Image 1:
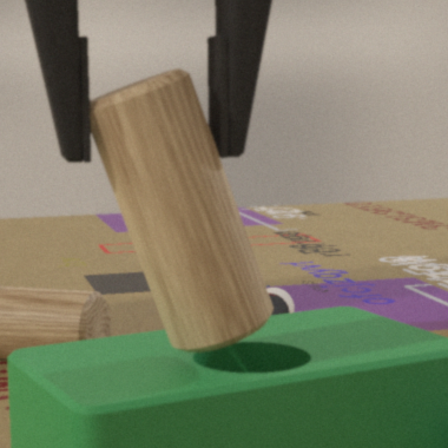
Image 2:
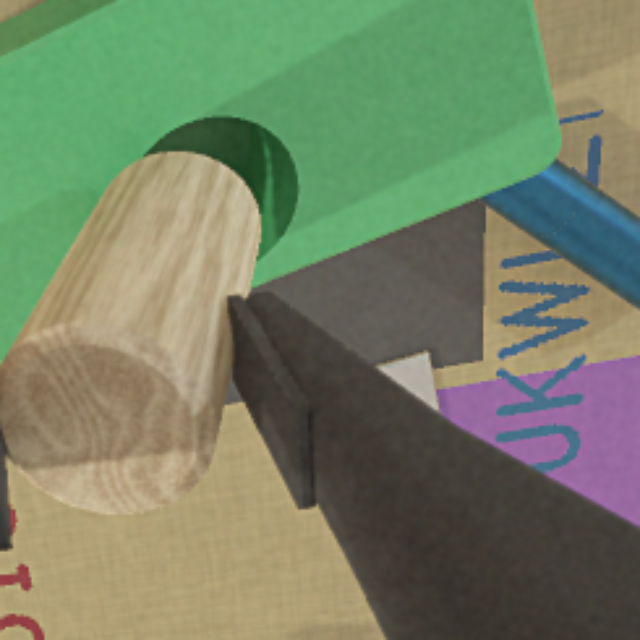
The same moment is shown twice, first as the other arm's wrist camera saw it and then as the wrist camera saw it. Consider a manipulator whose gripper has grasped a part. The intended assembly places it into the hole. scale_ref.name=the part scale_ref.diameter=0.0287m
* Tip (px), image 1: [224, 331]
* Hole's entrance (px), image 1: [251, 356]
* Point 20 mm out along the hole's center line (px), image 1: [251, 283]
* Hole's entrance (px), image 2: [211, 200]
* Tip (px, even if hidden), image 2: [177, 224]
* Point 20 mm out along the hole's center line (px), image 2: [237, 238]
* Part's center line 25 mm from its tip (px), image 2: [154, 282]
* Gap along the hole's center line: 7.5 mm
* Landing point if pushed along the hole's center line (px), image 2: [170, 210]
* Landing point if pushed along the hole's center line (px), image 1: [224, 359]

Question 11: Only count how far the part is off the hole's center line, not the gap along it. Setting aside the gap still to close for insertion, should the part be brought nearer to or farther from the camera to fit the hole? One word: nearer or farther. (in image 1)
farther

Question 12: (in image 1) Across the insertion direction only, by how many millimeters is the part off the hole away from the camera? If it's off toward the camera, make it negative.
-2.5 mm

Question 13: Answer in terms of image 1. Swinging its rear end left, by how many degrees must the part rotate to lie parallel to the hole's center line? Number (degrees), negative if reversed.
-19

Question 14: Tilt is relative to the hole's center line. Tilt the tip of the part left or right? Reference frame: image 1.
Left

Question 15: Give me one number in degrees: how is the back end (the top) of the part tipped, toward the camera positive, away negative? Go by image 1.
+5°

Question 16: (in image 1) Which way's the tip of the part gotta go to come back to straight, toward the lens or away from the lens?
Toward

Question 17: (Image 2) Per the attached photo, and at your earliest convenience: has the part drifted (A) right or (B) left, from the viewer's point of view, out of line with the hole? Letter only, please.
B

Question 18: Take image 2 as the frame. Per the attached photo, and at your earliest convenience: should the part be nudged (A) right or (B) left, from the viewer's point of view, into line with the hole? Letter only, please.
A

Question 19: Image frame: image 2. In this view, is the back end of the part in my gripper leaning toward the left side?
Yes

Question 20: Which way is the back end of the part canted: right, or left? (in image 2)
It's canted left.
